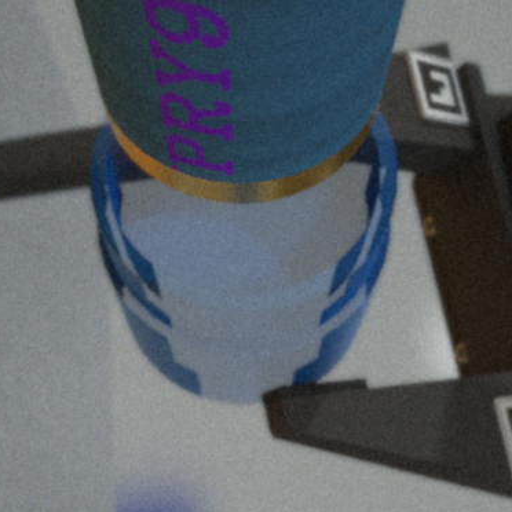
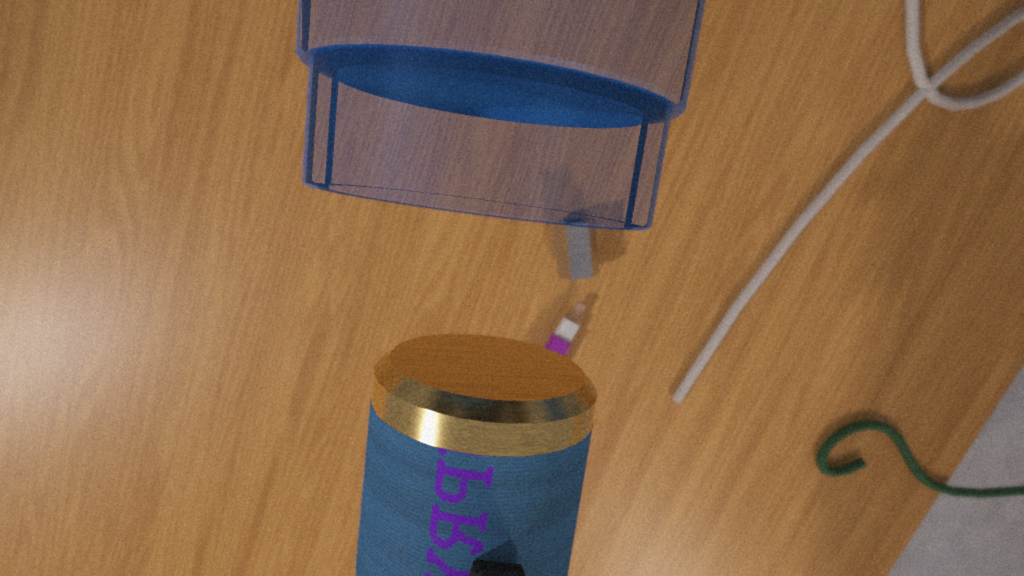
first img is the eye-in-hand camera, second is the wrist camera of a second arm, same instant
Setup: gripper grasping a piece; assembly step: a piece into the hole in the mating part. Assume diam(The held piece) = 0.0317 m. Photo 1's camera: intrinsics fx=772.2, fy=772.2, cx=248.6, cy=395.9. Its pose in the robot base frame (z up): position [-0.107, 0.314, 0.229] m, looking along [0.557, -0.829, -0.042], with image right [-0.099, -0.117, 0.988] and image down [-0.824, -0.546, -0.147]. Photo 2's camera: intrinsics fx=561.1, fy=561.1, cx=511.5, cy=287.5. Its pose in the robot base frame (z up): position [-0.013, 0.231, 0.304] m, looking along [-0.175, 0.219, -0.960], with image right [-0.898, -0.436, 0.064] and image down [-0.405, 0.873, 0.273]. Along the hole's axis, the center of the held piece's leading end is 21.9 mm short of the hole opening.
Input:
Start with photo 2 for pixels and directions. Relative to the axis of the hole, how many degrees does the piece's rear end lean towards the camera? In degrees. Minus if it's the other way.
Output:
0.0

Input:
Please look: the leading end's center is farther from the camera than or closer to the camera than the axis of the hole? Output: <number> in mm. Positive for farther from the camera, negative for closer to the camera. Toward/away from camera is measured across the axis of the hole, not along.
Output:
0.8

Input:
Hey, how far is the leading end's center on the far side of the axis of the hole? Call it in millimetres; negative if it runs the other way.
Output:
0.8
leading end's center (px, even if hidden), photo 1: (241, 90)
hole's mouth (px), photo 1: (243, 167)
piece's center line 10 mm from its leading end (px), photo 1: (240, 27)
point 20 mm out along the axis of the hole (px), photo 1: (242, 73)
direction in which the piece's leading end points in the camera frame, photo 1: [0.00, 0.27, 0.96]
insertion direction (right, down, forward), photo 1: [0.00, 0.27, 0.96]
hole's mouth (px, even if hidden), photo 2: (481, 205)
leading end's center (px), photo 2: (488, 362)
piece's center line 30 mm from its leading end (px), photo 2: (464, 549)
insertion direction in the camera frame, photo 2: [0.13, -0.97, -0.18]
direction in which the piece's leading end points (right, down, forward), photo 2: [0.13, -0.97, -0.18]
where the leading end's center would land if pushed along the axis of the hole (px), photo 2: (508, 208)
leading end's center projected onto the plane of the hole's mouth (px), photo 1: (242, 190)
